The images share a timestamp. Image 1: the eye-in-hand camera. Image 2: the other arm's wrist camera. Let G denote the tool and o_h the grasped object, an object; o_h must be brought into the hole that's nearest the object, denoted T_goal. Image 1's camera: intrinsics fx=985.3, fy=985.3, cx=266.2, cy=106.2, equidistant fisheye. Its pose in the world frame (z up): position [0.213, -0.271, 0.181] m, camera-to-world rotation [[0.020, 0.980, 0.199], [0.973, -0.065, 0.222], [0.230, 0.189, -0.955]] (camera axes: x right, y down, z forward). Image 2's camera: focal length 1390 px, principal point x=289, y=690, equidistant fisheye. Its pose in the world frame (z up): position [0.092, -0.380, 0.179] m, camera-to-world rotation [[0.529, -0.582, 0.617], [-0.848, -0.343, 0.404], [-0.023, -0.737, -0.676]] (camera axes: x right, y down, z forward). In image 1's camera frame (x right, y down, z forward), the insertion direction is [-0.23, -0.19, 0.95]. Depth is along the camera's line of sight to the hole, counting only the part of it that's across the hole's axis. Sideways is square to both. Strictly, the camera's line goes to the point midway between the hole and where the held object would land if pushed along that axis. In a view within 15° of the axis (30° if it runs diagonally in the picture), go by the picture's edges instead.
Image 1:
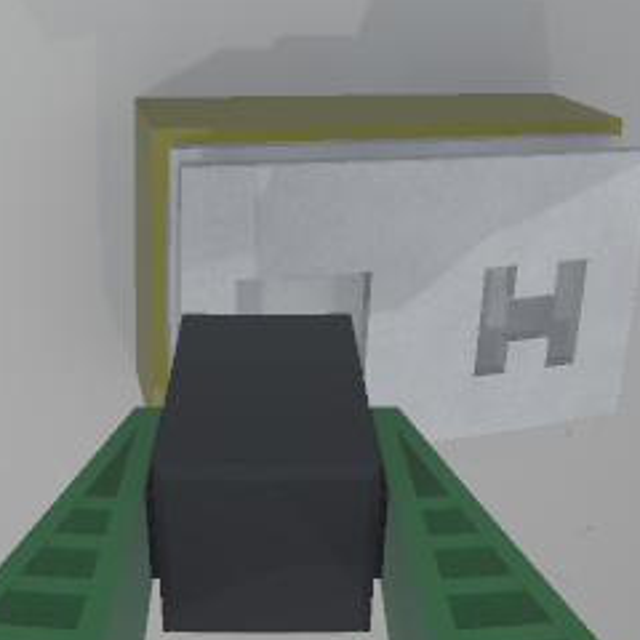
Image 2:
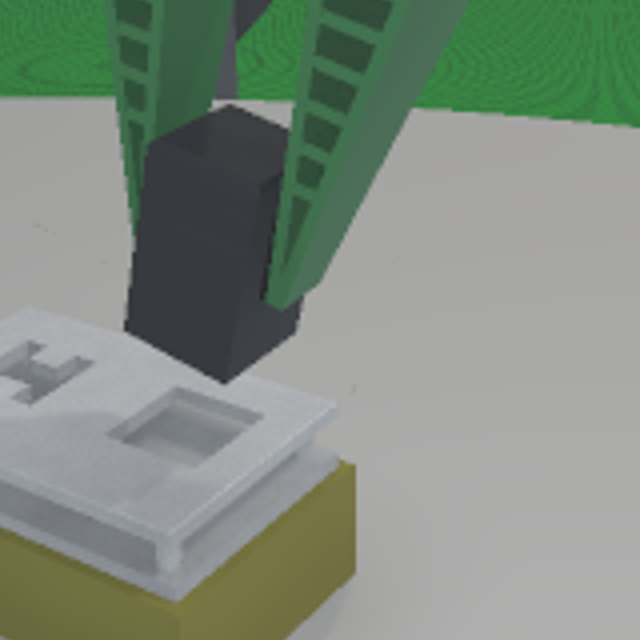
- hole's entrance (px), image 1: x=302, y=339
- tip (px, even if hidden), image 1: x=266, y=384
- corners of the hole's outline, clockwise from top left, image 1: x=236, y=279, x=371, y=271, x=363, y=393, x=234, y=405
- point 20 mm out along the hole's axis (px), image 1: x=336, y=391
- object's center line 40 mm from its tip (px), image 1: x=266, y=552
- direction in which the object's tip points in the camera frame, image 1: [0.00, -0.19, 0.98]
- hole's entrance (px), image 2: x=185, y=425
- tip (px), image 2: x=210, y=336
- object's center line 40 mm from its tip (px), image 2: x=242, y=149
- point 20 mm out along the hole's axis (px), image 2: x=178, y=339
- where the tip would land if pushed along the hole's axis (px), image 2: x=217, y=456
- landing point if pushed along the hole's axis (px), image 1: x=229, y=313

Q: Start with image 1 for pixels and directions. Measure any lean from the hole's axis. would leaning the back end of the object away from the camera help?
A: yes

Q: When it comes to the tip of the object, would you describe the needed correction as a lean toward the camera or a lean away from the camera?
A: Toward

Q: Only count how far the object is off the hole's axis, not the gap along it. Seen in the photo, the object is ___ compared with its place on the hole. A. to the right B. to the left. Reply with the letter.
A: B

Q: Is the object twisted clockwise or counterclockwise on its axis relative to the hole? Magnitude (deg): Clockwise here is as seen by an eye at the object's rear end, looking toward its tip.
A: counterclockwise, 2°

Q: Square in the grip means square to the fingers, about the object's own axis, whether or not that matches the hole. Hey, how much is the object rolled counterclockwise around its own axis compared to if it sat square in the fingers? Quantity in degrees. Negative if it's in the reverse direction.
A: 0

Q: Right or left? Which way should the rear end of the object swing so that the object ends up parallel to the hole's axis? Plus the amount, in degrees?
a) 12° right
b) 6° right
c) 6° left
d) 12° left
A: a

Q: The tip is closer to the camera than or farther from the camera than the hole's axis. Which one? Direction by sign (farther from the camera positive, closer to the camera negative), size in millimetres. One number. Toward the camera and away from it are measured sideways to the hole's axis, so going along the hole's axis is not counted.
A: -11
